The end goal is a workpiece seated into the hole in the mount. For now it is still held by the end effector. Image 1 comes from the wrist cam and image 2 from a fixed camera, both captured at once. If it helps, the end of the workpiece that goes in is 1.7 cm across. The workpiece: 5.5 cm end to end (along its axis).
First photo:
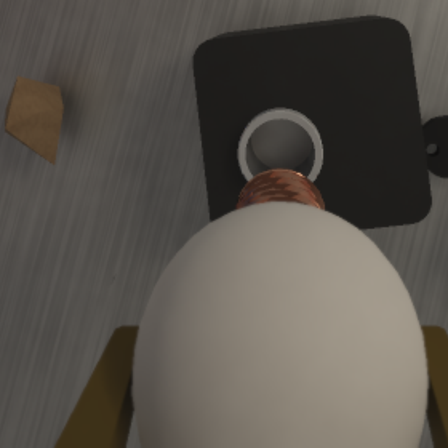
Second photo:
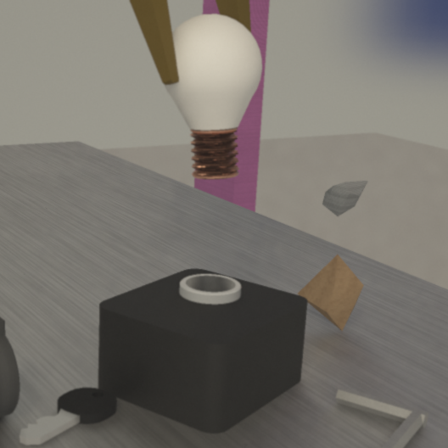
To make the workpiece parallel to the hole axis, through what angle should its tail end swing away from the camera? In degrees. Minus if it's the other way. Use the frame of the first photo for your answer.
-5
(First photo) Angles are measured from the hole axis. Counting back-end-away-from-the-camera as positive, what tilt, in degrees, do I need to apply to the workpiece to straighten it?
-5 degrees
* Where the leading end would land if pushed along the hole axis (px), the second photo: (209, 284)
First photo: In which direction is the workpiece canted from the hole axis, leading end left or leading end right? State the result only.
Left
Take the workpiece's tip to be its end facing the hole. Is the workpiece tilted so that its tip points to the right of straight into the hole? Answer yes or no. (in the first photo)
no
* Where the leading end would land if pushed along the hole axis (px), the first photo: (284, 151)
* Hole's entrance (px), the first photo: (280, 154)
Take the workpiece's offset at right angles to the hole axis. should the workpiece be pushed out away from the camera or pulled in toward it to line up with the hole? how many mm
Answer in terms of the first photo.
pushed out away from the camera, 0.7 mm
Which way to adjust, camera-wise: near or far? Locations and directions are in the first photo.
Far.
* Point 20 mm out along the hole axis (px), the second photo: (213, 230)
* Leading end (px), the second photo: (215, 175)
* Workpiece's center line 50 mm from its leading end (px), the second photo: (209, 29)
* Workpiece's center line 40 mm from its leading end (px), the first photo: (280, 370)
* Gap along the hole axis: 40.4 mm
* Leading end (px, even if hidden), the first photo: (279, 209)
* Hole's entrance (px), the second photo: (210, 283)
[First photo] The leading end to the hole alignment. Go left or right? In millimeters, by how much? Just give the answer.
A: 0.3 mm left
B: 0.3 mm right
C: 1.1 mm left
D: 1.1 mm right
C
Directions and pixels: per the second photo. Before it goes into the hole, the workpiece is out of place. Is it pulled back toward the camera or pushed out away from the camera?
Pulled back
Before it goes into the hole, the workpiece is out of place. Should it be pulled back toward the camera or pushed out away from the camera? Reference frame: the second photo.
Pushed out
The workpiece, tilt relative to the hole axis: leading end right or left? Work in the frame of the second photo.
Right
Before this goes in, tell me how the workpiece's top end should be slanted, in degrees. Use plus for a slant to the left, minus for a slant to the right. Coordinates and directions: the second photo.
-5°
